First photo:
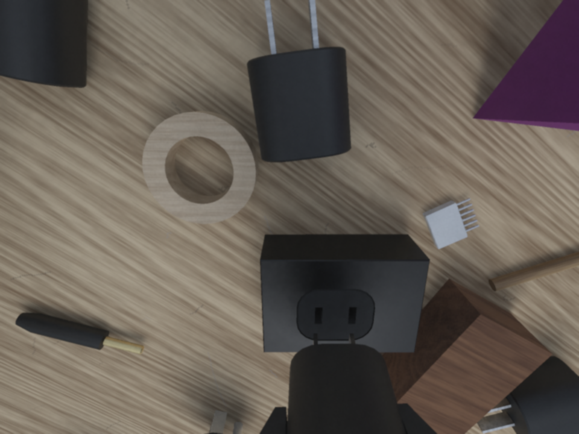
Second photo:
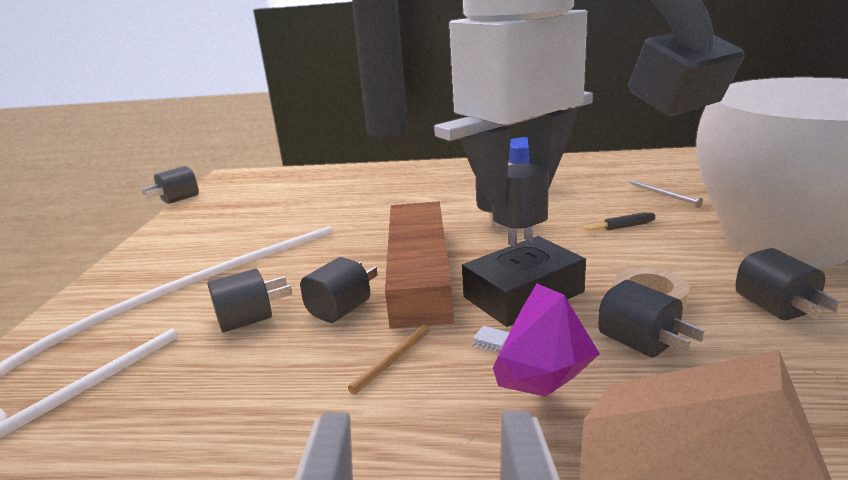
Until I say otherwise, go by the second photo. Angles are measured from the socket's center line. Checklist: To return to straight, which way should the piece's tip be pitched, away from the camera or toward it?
The tip should be pitched 4° away from the camera.
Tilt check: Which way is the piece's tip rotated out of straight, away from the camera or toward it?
The tip is rotated 4° toward the camera.
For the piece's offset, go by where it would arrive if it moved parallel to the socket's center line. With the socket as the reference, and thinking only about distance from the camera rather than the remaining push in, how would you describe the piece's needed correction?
Closer to the camera
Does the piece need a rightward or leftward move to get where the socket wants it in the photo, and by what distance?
Rightward, 2 mm
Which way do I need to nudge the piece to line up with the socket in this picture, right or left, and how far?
Right, 2 mm
